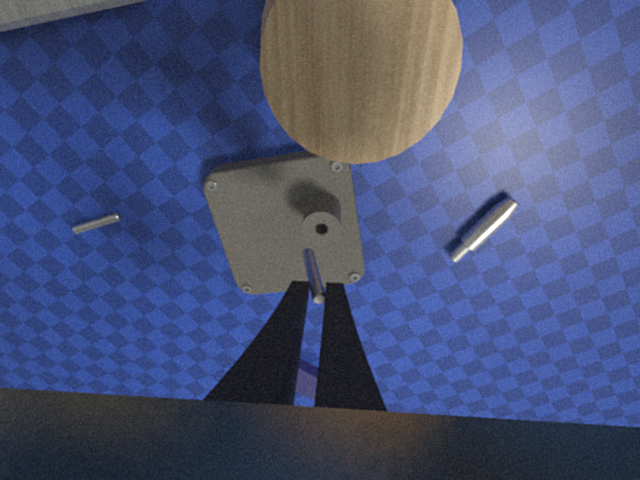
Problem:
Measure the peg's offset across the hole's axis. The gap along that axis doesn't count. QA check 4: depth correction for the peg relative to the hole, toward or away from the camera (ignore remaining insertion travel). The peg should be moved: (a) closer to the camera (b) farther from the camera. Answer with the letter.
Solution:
b

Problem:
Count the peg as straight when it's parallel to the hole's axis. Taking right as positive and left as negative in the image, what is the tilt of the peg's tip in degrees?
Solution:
-12°

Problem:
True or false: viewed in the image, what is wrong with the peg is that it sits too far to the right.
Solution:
False

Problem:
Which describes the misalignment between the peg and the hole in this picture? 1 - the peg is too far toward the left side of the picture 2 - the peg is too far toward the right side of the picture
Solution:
1
